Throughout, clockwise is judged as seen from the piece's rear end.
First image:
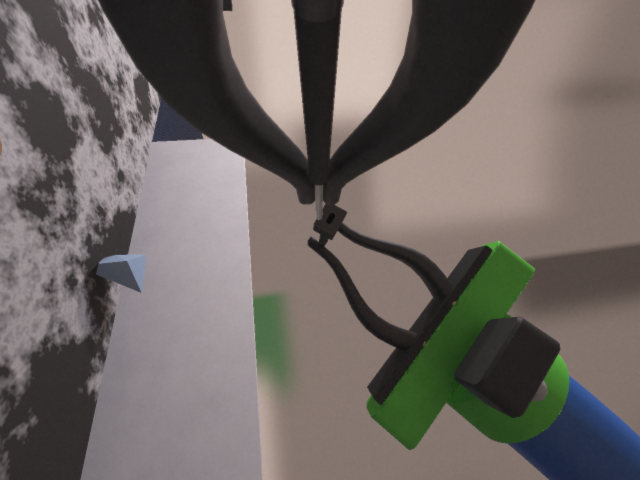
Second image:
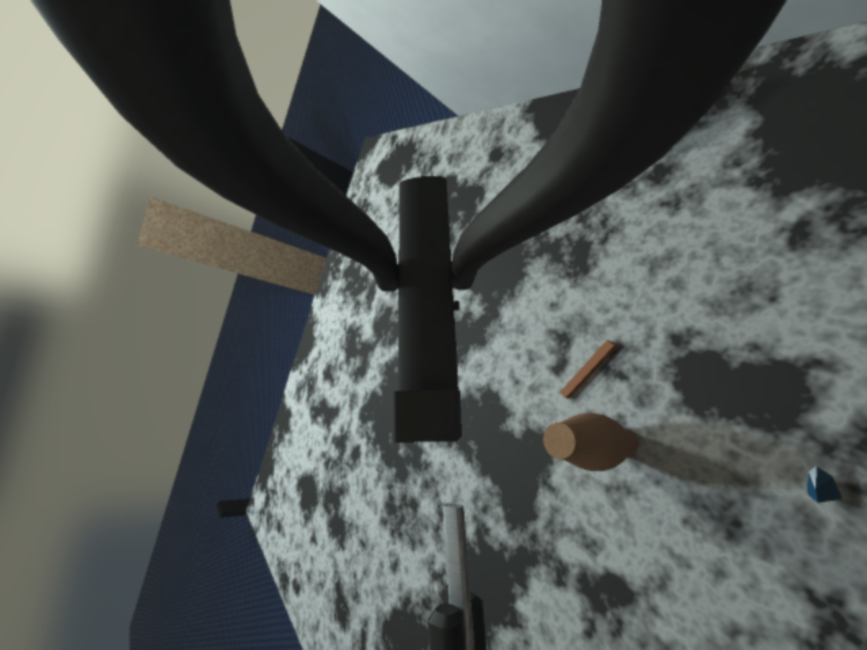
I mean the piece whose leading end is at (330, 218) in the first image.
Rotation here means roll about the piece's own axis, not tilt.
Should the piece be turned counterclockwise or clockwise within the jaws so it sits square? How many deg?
Counterclockwise, 10°

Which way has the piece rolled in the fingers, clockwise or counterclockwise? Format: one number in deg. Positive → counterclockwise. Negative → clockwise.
-10
